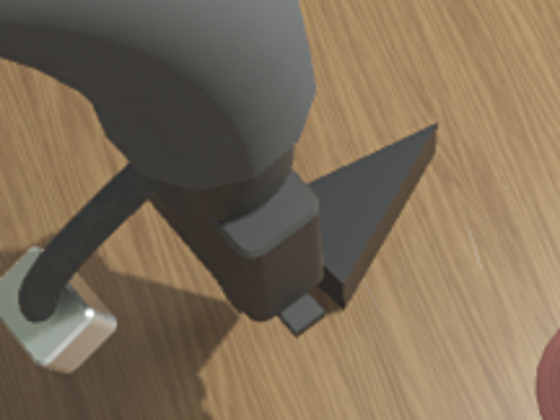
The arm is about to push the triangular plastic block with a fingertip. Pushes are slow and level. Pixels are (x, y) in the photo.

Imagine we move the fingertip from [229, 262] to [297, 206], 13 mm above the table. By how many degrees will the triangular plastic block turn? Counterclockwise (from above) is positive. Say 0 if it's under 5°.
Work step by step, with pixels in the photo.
In the photo, it goes mostly right.
The center of mass is at [348, 217].
The push's line passes above the center of mass.
Pushing right, above the center of mass, turns it clockwise.
Answer: -17
